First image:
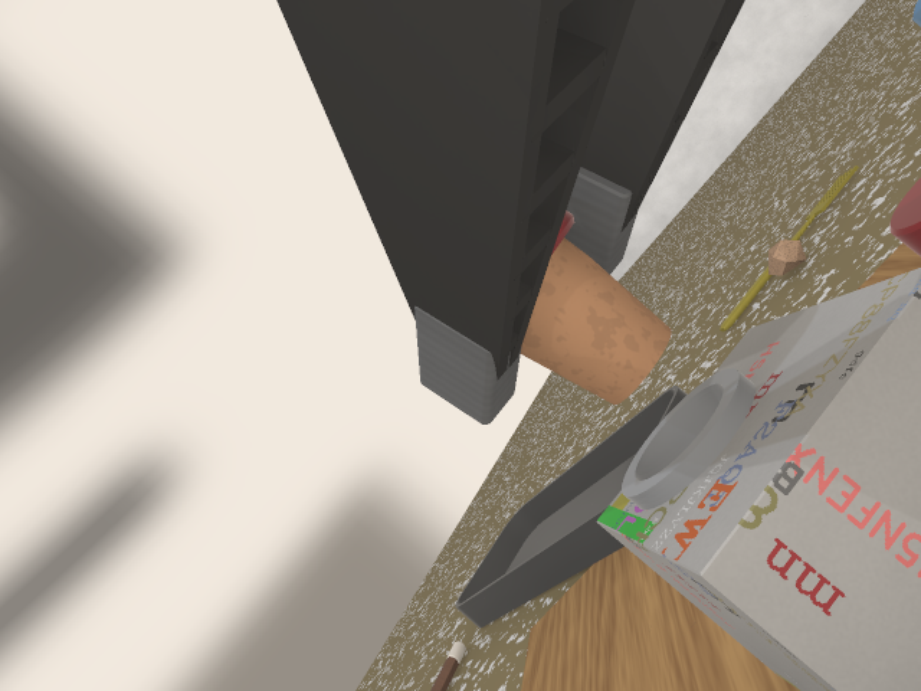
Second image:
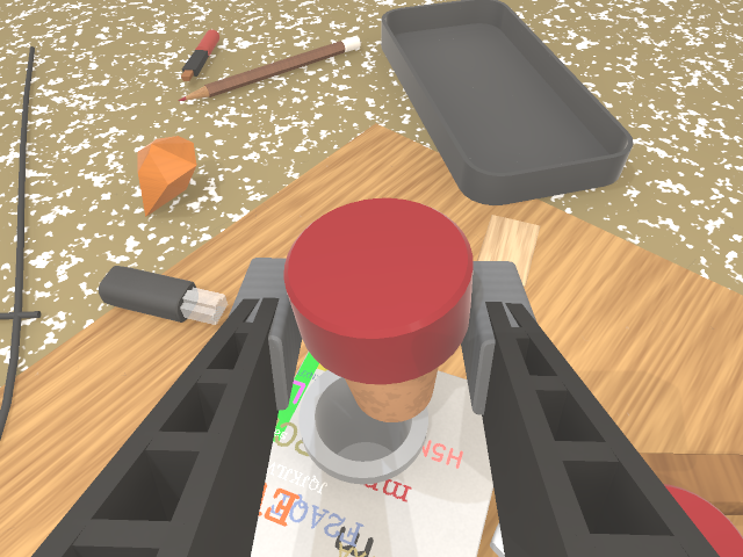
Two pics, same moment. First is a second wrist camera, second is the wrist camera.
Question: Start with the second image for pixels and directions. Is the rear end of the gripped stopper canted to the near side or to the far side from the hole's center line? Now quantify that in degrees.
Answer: 0 deg

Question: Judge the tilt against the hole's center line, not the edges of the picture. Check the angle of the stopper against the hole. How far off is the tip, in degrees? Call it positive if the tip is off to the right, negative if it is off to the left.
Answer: +5°

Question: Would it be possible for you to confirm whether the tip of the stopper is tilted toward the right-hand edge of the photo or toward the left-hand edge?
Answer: It is tilted toward the right-hand edge.

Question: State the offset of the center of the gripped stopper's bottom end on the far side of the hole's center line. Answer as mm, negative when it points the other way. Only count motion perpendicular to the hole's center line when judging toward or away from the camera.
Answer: 1.0
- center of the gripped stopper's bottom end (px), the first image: (641, 366)
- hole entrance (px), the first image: (677, 431)
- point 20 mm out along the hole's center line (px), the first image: (601, 368)
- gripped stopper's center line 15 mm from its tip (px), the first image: (582, 325)
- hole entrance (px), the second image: (363, 414)
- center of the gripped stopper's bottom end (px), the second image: (393, 385)
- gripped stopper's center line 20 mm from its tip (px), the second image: (387, 338)
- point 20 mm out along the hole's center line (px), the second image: (362, 374)
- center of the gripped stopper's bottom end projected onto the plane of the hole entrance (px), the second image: (391, 411)
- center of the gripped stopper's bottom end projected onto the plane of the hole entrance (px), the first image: (691, 407)

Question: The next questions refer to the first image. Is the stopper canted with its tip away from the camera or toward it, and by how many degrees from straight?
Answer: Tip away from the camera, 3°
